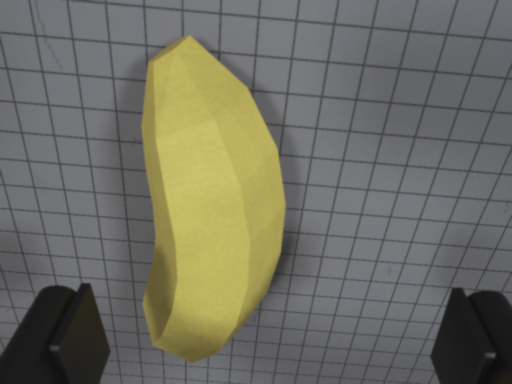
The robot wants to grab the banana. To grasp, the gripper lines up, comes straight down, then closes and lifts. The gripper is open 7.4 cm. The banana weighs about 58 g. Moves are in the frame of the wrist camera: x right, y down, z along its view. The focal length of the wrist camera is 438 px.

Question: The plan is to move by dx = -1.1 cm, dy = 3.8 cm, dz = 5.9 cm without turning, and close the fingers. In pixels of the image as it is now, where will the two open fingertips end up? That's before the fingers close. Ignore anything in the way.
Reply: [128, 377] and [337, 381]

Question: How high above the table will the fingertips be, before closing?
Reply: 1.6 cm

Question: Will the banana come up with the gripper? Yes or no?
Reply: No
